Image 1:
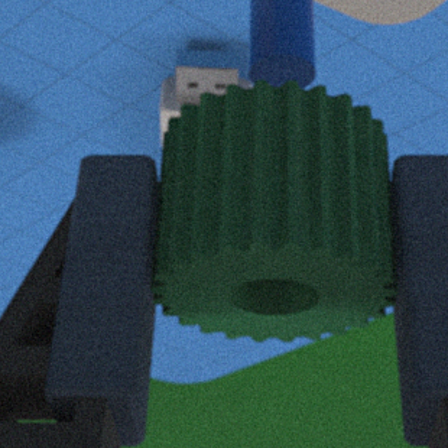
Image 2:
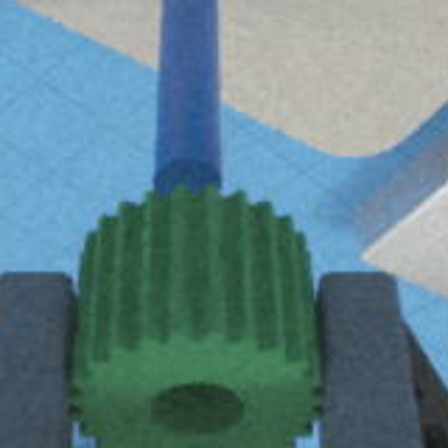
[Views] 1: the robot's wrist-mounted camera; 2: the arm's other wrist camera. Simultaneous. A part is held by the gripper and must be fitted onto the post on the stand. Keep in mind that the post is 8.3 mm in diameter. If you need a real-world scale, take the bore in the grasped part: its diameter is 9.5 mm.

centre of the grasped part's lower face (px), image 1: x=275, y=142
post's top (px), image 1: x=282, y=74
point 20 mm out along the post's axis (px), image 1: x=283, y=222
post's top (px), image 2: x=187, y=182
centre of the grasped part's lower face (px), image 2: x=195, y=262
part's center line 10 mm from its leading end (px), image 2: x=195, y=337
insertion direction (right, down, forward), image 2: [0.00, -0.69, 0.73]
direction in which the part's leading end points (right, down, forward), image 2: [-0.01, -0.68, 0.74]
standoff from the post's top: 10.7 mm
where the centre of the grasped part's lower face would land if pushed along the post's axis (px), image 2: x=195, y=191
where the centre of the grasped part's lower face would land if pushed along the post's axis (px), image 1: x=275, y=66
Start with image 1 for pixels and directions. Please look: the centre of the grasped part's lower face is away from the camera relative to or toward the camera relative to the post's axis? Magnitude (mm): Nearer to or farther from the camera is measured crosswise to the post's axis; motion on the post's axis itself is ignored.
1.6 mm toward
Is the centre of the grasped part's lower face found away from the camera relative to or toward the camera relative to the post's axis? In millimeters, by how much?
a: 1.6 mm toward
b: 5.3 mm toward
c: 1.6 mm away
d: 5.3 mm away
a
